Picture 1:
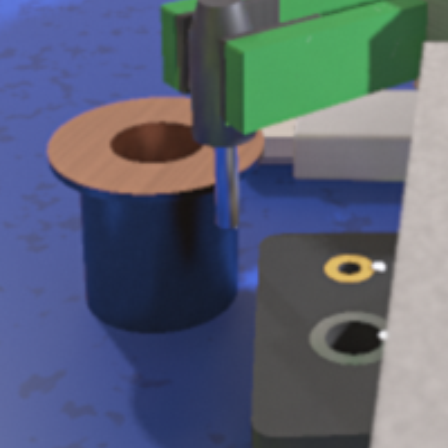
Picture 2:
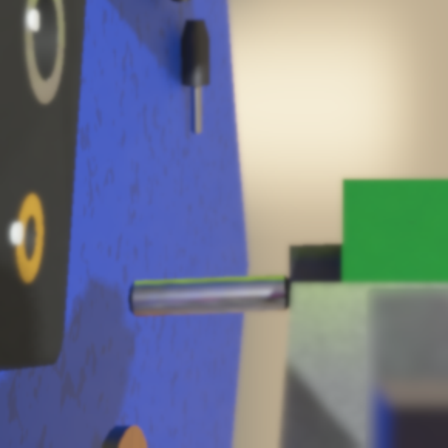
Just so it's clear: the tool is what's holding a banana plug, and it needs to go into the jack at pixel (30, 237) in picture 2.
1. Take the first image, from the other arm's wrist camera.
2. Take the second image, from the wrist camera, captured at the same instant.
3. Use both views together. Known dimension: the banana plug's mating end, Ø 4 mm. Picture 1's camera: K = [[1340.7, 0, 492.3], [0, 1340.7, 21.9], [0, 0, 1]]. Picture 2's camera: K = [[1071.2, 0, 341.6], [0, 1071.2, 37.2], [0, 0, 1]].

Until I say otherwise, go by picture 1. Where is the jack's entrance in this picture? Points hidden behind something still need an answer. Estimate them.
[349, 268]
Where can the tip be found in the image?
[228, 225]
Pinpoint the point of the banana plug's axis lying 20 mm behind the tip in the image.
[224, 121]
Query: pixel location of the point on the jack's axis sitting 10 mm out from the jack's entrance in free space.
[350, 217]
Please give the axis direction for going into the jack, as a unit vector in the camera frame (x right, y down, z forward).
[-0.06, 0.93, 0.37]
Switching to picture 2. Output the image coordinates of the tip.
[130, 298]
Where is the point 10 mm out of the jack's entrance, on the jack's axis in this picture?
[135, 237]
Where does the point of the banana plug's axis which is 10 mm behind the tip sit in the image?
[219, 295]
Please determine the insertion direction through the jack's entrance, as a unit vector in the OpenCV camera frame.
[-1.00, 0.00, 0.00]
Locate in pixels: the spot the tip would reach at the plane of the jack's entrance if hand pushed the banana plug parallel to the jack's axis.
[77, 298]
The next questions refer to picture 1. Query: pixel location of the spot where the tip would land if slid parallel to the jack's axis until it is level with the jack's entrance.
[228, 255]
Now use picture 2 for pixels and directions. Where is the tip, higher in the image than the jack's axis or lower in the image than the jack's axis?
lower
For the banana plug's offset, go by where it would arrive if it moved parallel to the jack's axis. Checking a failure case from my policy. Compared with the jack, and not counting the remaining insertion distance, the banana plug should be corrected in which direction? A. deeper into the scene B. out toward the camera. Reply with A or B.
B
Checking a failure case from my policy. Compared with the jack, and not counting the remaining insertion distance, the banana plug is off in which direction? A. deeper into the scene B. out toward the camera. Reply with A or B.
A
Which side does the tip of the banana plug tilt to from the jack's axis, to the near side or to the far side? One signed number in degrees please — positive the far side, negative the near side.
-1
